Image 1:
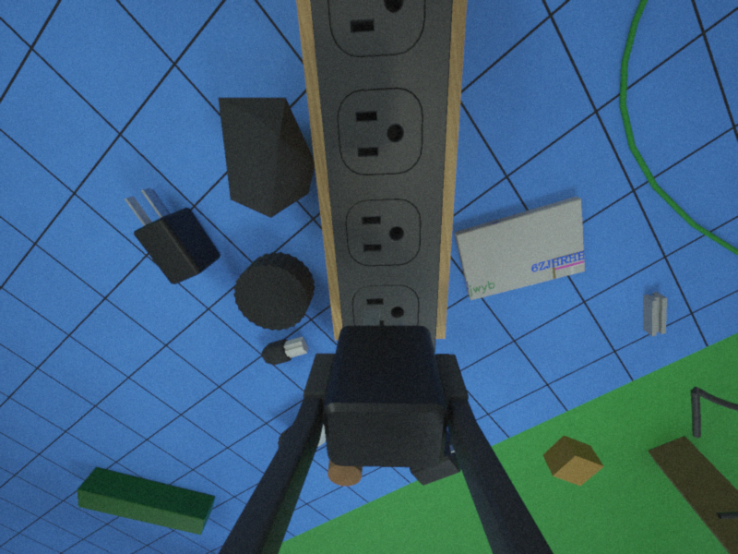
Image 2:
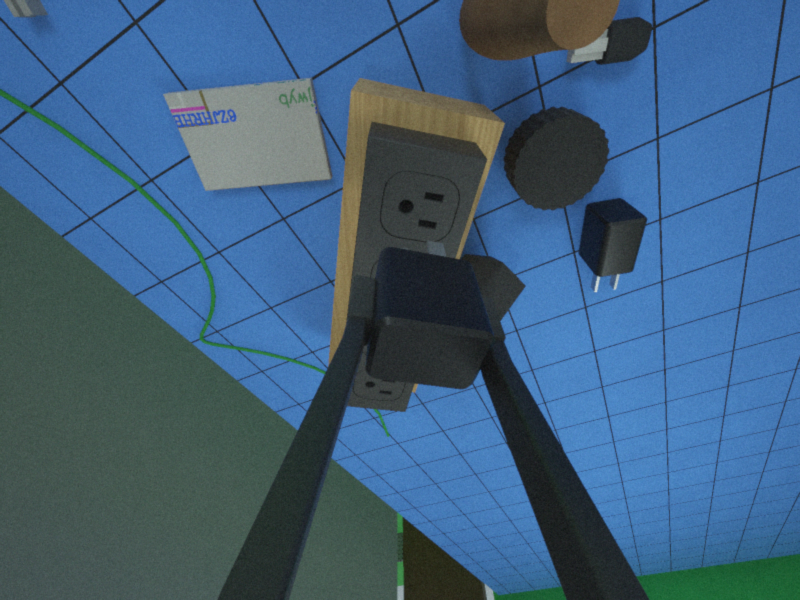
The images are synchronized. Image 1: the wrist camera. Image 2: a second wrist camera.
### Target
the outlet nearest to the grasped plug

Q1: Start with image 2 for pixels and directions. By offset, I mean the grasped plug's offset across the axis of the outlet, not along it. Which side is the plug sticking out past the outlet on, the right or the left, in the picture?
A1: left
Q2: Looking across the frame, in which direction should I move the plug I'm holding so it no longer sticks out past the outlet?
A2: To the right.
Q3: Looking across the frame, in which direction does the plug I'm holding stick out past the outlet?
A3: To the left.
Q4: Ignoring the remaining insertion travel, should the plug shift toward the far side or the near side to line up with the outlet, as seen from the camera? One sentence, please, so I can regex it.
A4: It should shift toward the near side.
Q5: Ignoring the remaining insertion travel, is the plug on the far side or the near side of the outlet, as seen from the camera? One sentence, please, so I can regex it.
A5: It is on the far side.
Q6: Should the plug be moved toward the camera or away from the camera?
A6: toward the camera
